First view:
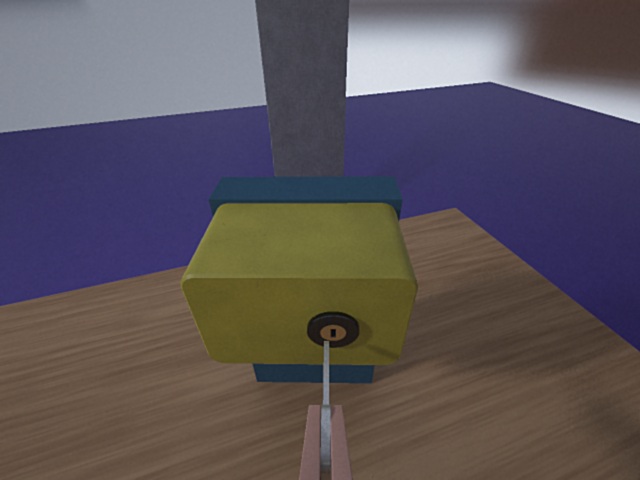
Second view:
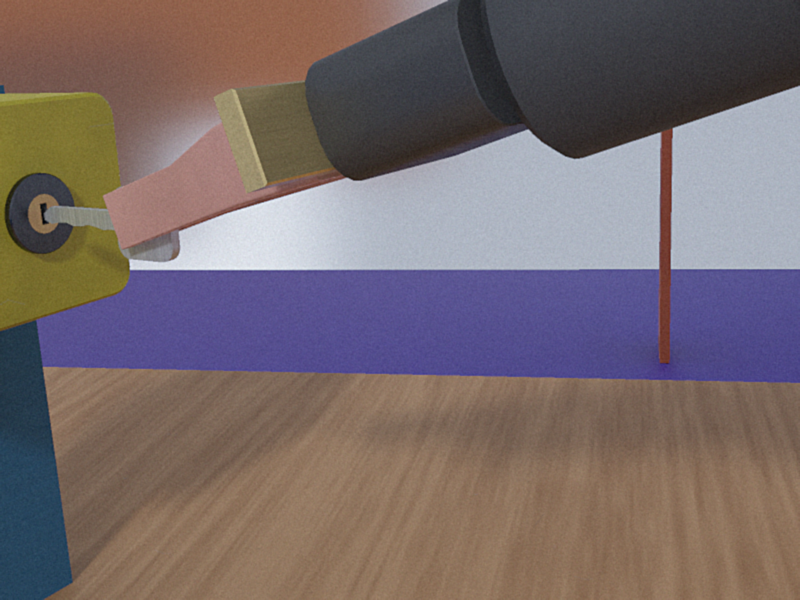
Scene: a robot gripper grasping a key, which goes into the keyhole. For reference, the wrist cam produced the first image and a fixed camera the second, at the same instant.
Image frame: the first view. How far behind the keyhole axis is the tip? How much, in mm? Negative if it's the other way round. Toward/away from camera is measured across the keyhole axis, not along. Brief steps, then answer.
The first view: tip at (326, 342), keyhole at (333, 333)
The second view: tip at (47, 216), keyhole at (44, 213)
Let g be the gap along the axis, d the offset away from the first view's camera, and s the offset to the right in the first view
s ≈ -3.2 mm
In the first view it looks 4.1 mm out along the axis: 0.81 g + 0.58 d + 0.01 s = 4.1
In the second view it looks 0.6 mm across the axis (down is positive): 0.97 d - 0.24 s = 0.6
Solving: g = 5.2 mm, d = -0.2 mm
Answer: -0.2
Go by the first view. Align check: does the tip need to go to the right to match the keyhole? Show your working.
Tip at (326, 342), keyhole at (333, 333)
Gap along the axis ≈ 5.2 mm
Pushed straight in, it lands at (326, 332)
Its miss has a component of 6.6 px to the left
Scale that way ≈ 2.09 px/mm
Offset = 6.6 / 2.09 = 3.2 mm
Answer: Yes
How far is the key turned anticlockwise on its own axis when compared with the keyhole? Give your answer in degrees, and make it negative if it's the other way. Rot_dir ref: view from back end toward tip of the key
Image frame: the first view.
0
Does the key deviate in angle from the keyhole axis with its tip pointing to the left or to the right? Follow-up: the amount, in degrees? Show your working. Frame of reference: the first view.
Tip at (326, 342)
50 mm back along its center line: (325, 469)
If it were straight, that would be at (325, 469)
The difference has a component of 0.1 px to the left
At about 2.93 px/mm, that's 0.1 / 2.93 = 0.0 mm
Its back end leans asin(0.0 / 50) = 0° that way
Answer: 0 deg
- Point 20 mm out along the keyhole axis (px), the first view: (333, 372)
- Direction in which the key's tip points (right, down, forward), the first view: [0.02, -0.61, 0.79]
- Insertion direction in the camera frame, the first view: [0.02, -0.61, 0.79]
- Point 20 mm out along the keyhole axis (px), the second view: (88, 217)
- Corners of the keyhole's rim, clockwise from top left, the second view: (39, 203), (46, 202), (49, 223), (42, 225)
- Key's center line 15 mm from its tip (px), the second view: (81, 218)
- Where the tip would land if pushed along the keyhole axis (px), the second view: (36, 215)
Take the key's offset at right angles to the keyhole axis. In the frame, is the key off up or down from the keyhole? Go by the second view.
down
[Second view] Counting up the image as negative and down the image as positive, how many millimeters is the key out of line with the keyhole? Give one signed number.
+0.6 mm
